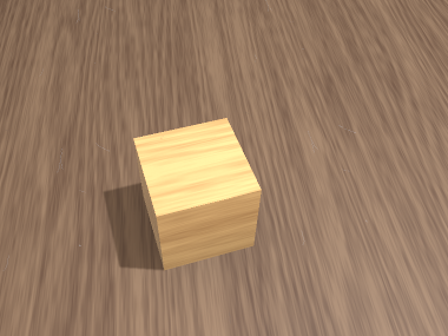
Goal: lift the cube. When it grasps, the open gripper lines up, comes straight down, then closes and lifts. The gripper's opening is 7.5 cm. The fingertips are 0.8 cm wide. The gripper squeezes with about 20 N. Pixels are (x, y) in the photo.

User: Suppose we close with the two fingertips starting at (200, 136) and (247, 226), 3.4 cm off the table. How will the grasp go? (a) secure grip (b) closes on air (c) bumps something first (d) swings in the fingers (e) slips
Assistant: a
